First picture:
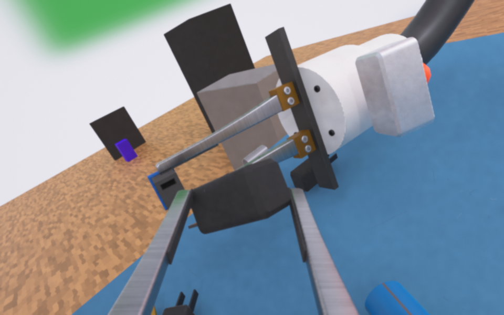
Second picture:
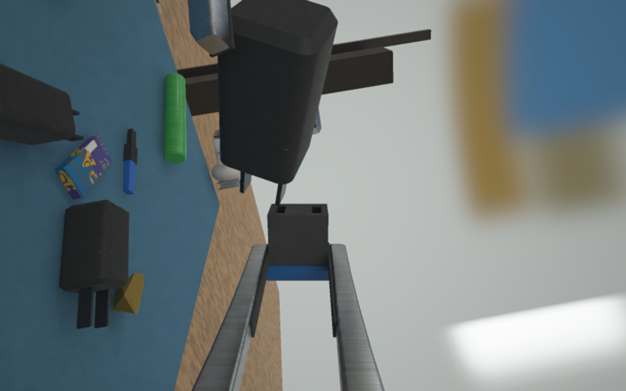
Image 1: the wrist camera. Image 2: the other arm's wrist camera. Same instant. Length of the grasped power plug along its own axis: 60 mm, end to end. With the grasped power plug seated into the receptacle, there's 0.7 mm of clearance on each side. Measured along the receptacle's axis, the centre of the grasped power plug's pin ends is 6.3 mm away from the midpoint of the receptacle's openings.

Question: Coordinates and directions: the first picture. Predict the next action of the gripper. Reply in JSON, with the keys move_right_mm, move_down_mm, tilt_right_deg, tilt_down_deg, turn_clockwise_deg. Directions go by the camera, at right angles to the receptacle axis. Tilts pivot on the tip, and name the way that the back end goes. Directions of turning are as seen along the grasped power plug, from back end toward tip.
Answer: {"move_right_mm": -6.6, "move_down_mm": -10.4, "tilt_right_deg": -24, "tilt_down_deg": 23, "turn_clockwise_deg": -13}

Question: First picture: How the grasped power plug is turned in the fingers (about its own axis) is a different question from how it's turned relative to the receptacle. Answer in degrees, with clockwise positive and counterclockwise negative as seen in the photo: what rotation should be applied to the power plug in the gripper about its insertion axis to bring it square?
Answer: +29.6°
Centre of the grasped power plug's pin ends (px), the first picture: x=188, y=214
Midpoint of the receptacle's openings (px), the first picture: x=173, y=194
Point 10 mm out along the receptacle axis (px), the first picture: x=176, y=198
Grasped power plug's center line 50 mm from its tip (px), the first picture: x=254, y=191
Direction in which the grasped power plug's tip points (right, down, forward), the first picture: [-0.71, 0.33, 0.62]
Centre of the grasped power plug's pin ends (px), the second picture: x=262, y=193
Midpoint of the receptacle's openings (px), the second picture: x=298, y=209
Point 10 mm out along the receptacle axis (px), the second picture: x=298, y=181
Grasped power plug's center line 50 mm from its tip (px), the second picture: x=277, y=55
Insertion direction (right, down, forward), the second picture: [0.00, 0.96, 0.28]
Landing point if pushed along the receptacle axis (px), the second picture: x=263, y=210
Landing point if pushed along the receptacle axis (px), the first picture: x=186, y=211
